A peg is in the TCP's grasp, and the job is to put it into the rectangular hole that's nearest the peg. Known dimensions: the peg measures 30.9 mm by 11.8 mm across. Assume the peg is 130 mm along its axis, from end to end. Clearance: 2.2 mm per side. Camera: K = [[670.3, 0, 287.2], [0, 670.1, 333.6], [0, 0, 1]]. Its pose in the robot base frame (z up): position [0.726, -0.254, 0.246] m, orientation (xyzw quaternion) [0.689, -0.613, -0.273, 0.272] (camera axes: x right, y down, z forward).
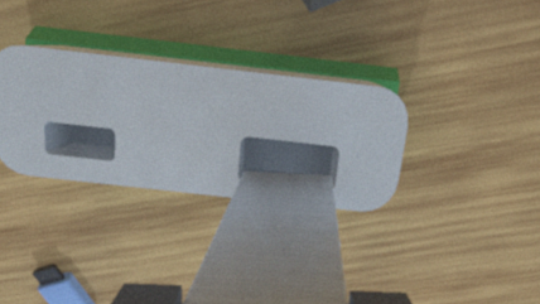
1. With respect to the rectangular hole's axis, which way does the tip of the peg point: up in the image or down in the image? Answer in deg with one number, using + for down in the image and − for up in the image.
-1
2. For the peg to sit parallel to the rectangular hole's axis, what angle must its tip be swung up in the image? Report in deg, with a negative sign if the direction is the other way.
-1
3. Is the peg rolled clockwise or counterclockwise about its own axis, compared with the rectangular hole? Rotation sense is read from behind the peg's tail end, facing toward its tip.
counterclockwise
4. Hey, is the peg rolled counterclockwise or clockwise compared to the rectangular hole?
counterclockwise
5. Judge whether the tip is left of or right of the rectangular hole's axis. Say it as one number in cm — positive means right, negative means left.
-0.05
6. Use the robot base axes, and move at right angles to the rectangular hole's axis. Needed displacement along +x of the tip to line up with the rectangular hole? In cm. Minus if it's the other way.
+0.71
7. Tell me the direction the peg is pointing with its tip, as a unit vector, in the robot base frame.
[-0.35, -0.03, -0.94]
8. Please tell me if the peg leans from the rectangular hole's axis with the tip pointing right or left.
right
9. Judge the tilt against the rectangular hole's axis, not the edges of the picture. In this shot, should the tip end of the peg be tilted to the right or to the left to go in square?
It should be tilted to the left.
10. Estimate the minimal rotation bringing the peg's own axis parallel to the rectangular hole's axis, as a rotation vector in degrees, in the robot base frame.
[2, 2, -1]
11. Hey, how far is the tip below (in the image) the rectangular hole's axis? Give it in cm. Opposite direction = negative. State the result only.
+0.76
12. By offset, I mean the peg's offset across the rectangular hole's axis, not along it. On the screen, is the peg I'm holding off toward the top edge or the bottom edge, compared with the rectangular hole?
bottom
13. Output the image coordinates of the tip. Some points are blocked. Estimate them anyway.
x=287, y=189
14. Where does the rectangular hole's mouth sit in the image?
x=288, y=164
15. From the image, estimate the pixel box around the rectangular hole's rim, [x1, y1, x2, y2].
[237, 135, 340, 192]
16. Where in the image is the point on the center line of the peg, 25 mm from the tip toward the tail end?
x=284, y=207
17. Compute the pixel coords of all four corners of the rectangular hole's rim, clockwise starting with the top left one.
x=240, y=135, x=340, y=146, x=334, y=192, x=237, y=181
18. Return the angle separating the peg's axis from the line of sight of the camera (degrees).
13
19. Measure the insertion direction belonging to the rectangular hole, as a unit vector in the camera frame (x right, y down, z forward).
[0.00, -0.40, 0.92]
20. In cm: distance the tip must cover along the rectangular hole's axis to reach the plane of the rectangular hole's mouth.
Can't tell exactly from nearly end-on: about 0.00 to 2.60 cm. A side view would help.
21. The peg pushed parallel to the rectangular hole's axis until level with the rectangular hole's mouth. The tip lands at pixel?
x=287, y=186
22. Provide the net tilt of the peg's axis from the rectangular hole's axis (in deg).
2
